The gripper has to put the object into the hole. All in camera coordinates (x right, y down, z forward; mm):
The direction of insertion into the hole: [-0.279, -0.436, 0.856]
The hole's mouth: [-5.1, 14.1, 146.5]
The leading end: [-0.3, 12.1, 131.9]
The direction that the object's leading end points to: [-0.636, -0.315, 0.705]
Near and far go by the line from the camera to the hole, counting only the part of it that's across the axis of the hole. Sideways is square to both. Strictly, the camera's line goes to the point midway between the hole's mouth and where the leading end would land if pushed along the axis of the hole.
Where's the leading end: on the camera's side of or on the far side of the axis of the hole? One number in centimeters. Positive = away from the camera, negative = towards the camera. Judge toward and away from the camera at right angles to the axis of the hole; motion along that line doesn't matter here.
-0.73
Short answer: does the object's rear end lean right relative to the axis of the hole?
Yes
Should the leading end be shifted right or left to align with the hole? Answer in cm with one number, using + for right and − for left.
-0.44
